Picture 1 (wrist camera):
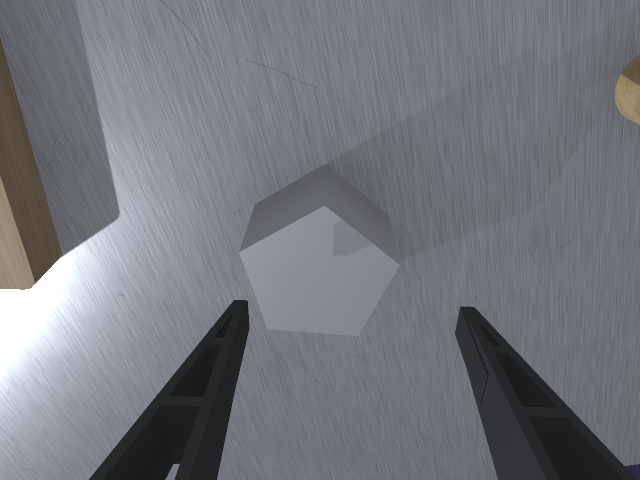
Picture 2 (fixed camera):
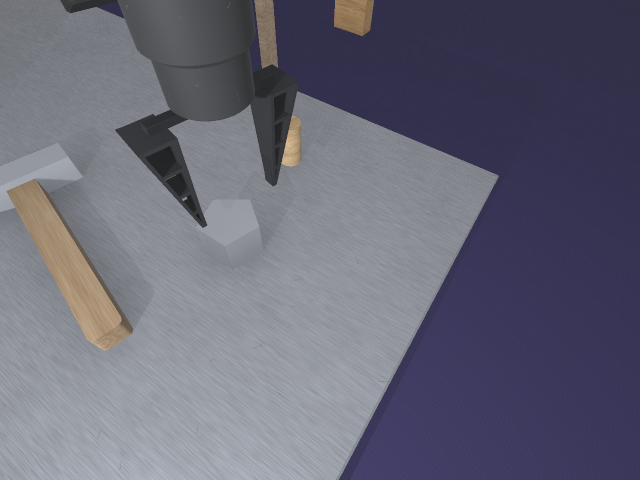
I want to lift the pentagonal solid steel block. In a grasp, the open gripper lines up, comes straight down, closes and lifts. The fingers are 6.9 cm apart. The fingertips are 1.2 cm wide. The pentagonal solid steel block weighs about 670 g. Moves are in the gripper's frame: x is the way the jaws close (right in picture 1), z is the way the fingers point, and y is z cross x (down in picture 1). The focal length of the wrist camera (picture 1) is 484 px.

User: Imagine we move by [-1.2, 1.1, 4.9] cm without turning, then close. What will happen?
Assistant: It's held firmly, and lifts cleanly.

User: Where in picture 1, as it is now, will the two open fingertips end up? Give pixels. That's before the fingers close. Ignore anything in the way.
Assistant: [239, 263] and [399, 268]

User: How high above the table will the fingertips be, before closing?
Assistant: 0.9 cm
